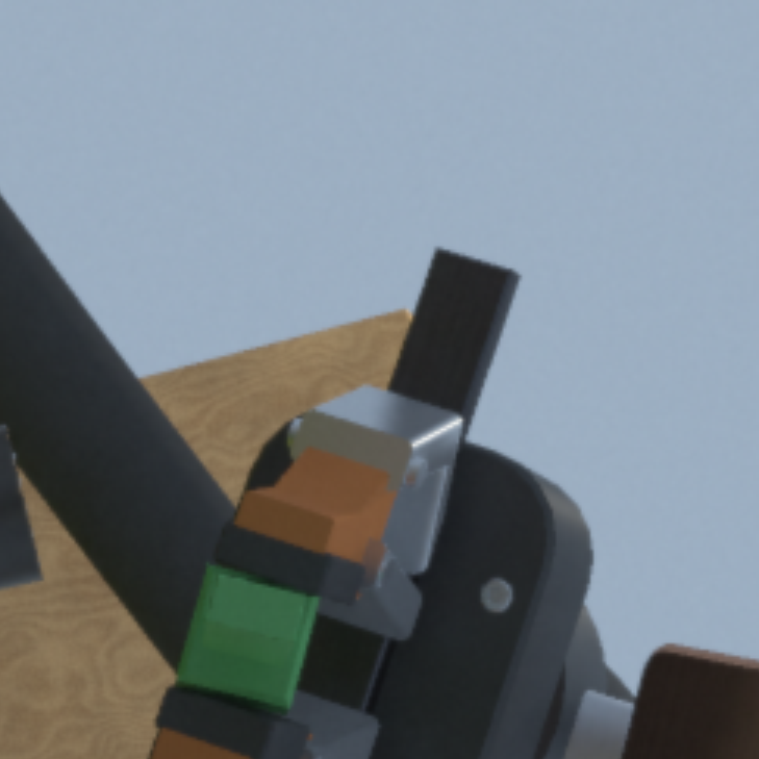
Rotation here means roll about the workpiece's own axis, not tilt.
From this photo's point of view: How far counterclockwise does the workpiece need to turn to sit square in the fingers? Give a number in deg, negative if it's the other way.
-4.0
